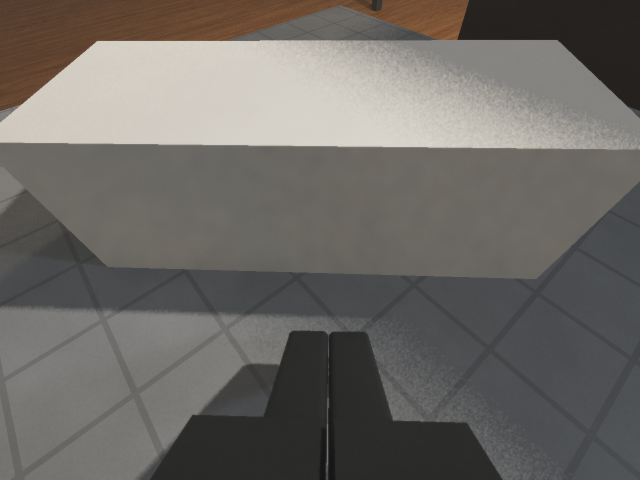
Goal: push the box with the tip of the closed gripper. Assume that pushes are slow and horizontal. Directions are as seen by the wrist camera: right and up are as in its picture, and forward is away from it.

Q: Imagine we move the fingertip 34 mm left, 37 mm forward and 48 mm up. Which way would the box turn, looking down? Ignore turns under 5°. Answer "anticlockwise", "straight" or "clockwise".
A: clockwise

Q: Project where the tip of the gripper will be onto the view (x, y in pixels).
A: (248, 210)

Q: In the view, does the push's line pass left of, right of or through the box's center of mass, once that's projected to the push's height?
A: Left of it

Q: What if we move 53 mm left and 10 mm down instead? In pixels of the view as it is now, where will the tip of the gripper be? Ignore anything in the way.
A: (162, 381)
